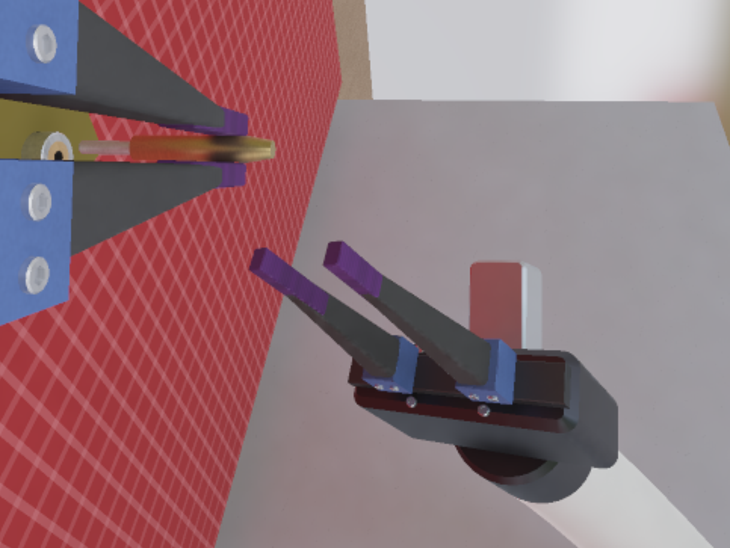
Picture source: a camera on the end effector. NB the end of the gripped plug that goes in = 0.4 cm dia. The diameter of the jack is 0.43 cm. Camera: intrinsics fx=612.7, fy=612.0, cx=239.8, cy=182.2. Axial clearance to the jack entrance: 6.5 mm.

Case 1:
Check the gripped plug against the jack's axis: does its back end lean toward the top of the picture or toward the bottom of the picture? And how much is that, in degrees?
up, 1.3°
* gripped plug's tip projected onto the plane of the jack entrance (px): (62, 146)
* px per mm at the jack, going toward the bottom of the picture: 3.4
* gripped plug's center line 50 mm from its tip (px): (242, 149)
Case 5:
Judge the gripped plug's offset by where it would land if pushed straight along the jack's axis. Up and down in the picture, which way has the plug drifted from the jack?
Up
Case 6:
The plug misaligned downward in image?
No
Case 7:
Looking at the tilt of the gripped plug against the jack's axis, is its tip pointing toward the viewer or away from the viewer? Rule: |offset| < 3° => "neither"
neither
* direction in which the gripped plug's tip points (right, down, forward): [-0.94, -0.03, 0.33]
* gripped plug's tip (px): (81, 147)
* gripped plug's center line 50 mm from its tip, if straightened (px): (241, 153)
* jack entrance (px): (58, 157)
